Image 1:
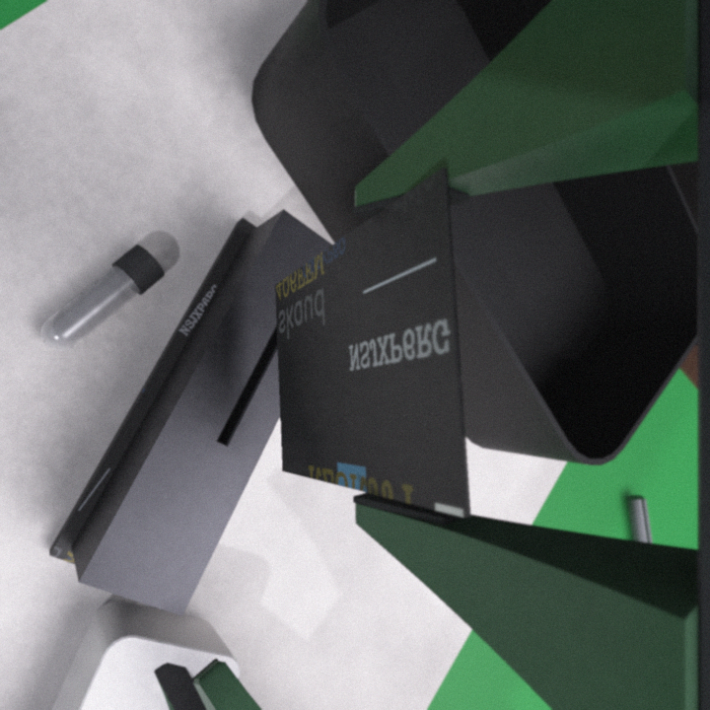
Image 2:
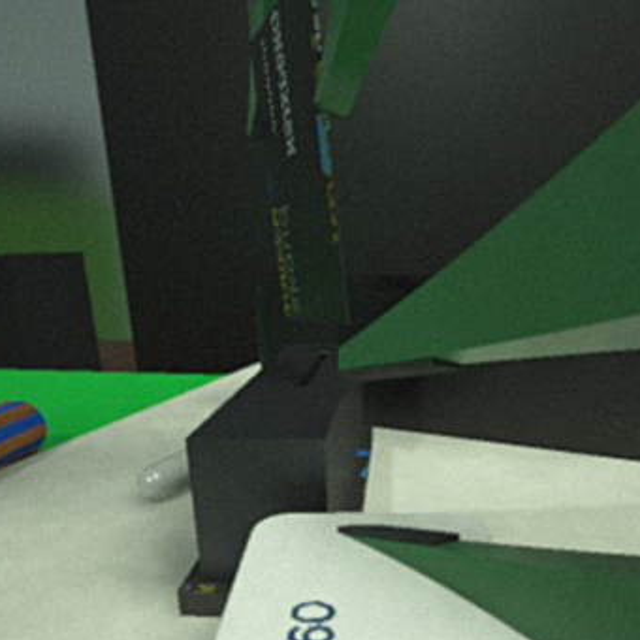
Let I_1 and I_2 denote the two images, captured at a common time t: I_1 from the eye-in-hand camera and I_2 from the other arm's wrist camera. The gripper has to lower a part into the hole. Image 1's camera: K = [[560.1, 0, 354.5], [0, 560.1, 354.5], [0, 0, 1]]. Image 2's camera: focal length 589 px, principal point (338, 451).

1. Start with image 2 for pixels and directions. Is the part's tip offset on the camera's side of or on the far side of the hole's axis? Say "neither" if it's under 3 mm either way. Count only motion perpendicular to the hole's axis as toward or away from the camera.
camera's side

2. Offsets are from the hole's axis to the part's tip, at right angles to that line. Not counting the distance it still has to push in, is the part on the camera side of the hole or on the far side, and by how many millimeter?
On the camera side, 5.0 mm.

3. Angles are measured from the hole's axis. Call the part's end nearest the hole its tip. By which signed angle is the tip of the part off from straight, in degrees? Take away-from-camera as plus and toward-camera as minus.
-2°

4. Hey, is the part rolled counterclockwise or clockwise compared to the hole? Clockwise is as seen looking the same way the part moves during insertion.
counterclockwise

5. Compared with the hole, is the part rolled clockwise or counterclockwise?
counterclockwise

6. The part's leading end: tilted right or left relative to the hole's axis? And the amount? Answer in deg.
5° right

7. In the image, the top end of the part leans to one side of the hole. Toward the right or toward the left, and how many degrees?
Toward the left, 5°

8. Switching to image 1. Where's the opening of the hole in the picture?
(264, 361)

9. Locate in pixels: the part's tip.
(279, 376)

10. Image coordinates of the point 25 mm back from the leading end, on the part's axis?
(311, 369)

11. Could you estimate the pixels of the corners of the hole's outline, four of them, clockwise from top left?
(299, 284), (306, 289), (226, 444), (218, 440)

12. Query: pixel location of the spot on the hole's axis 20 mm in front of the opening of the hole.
(289, 359)

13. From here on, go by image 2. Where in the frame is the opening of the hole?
(314, 366)

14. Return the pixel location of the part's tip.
(314, 321)

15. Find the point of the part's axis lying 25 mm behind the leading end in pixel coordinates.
(304, 238)

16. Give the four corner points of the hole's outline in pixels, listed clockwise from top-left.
(320, 352), (328, 352), (305, 386), (296, 386)

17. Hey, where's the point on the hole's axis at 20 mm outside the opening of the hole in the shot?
(311, 305)

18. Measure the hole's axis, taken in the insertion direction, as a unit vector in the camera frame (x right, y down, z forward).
[0.02, 0.94, 0.34]

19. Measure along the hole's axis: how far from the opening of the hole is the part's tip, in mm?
15.7 mm

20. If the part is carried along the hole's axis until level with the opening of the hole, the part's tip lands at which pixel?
(316, 369)

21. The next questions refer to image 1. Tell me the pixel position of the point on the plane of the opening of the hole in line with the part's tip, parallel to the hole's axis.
(260, 376)

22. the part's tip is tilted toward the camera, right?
no

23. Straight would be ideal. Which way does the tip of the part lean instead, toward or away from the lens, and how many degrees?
Away from the lens, 4°
